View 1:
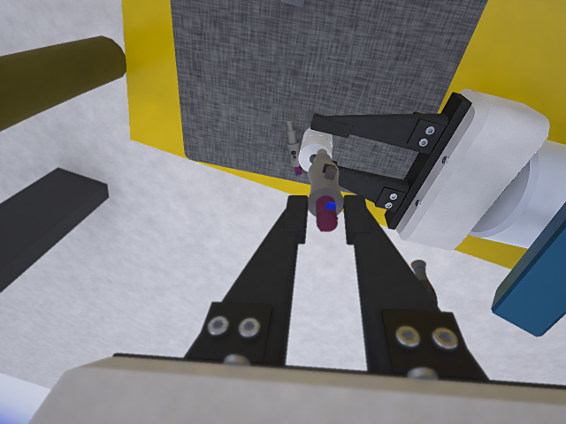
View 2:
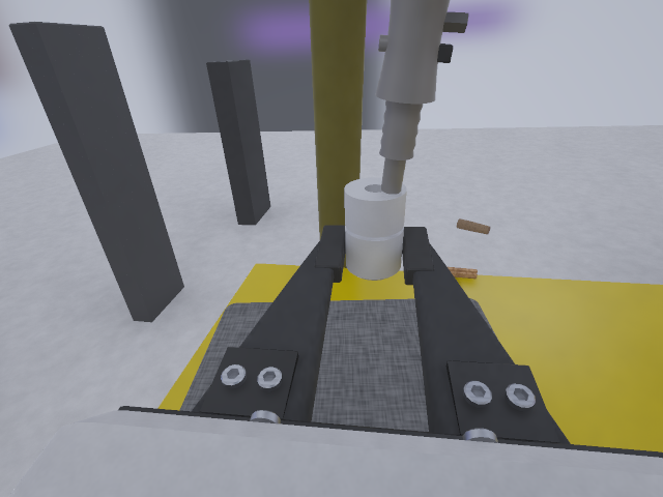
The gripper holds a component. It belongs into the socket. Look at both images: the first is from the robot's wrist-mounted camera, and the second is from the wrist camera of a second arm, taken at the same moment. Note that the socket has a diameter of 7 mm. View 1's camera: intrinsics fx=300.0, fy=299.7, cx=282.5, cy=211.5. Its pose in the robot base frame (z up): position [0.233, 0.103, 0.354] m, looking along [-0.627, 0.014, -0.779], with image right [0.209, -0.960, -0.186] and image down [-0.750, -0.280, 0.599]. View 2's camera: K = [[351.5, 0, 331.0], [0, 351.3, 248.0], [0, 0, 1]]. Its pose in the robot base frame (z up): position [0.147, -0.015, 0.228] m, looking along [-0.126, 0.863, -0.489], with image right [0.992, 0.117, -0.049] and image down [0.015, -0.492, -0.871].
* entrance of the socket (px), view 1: [314, 159]
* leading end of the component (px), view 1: [321, 153]
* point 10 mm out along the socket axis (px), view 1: [313, 166]
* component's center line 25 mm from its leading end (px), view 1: [323, 171]
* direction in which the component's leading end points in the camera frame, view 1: [0.08, -0.54, 0.84]
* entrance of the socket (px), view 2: [375, 188]
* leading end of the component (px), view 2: [390, 190]
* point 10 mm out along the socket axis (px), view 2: [376, 158]
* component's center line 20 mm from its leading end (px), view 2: [400, 126]
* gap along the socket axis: 1 mm
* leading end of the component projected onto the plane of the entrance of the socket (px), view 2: [390, 191]
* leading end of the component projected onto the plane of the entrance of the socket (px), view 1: [322, 153]
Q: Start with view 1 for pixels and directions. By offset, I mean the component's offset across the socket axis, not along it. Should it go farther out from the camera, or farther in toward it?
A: Farther out from the camera, 4 mm.
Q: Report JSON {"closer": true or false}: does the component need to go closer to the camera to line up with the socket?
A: {"closer": false}
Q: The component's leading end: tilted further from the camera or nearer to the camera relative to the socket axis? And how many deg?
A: 5° further
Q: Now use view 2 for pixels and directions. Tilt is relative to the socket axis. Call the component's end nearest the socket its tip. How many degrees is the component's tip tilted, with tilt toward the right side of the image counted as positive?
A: -5°
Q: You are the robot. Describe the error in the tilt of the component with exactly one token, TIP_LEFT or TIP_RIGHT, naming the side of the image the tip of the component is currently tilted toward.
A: TIP_LEFT
